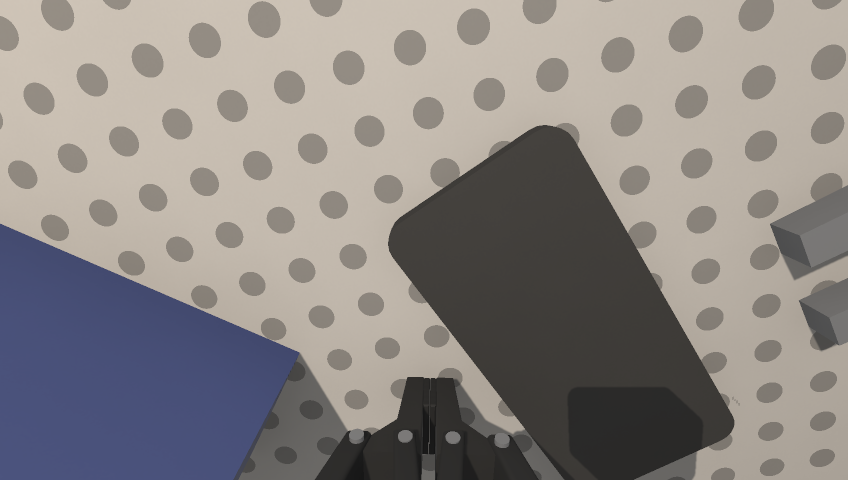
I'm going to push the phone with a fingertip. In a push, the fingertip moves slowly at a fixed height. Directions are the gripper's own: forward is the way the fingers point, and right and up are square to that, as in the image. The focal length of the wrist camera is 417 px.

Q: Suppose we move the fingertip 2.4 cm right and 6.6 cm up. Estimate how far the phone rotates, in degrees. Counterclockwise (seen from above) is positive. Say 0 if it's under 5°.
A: -30

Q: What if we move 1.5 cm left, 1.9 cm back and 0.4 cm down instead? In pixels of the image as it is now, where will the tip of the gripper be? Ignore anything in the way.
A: (386, 448)
